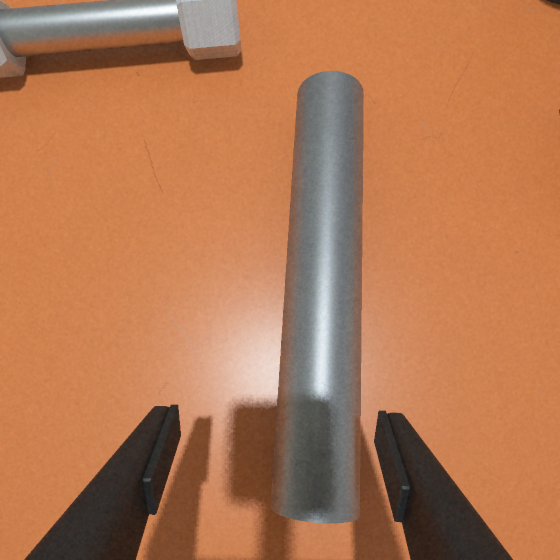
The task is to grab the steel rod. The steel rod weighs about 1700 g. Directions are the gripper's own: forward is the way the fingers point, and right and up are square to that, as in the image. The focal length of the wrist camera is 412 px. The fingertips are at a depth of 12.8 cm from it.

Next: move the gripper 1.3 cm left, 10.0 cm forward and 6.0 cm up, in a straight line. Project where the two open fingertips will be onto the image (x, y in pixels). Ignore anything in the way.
(194, 171) and (322, 174)

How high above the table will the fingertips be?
3.5 cm

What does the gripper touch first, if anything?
The steel rod

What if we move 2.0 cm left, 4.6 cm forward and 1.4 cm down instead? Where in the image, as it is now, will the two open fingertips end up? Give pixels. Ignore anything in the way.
(160, 368) and (303, 372)

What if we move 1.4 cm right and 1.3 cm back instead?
(218, 452) and (433, 459)
